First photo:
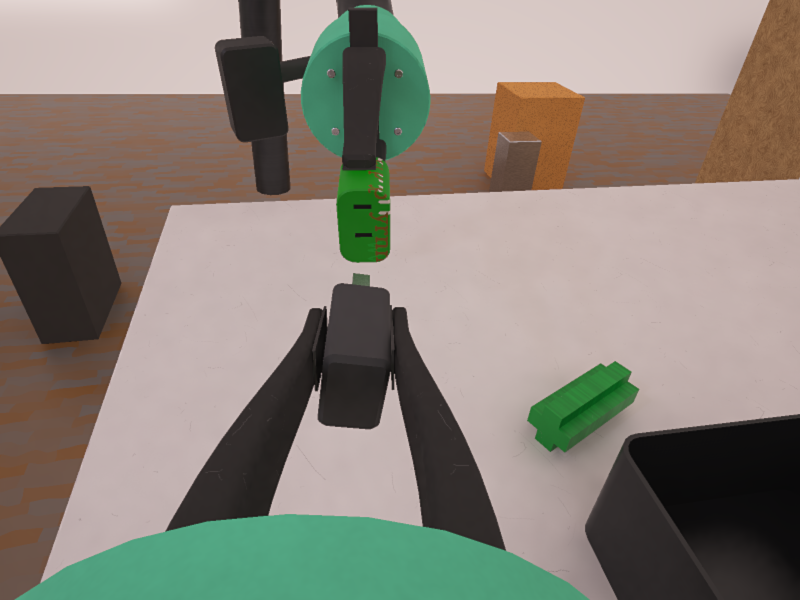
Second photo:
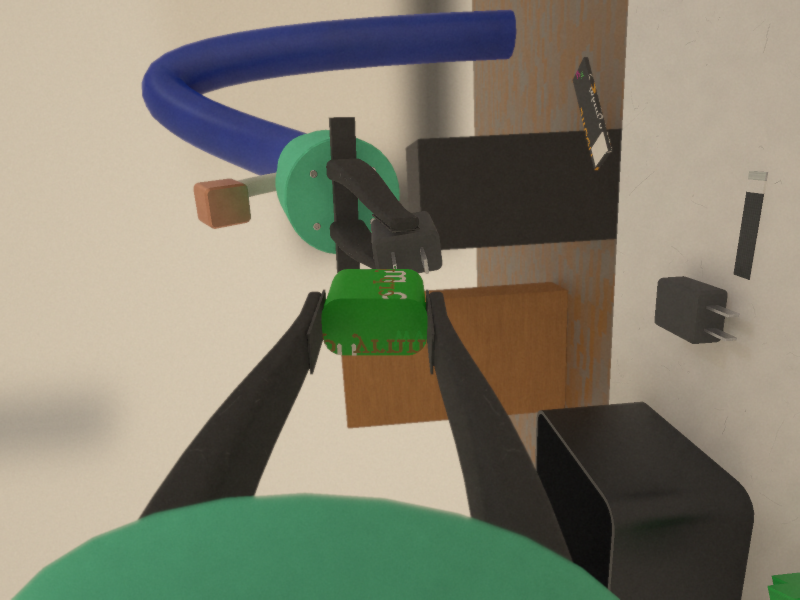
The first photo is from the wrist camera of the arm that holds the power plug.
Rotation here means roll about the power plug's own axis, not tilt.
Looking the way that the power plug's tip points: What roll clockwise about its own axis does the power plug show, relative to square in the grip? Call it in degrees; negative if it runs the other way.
9
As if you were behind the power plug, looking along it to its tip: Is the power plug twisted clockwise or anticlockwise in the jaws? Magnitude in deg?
clockwise, 9°
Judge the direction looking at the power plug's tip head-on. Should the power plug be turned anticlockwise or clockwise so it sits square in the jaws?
clockwise
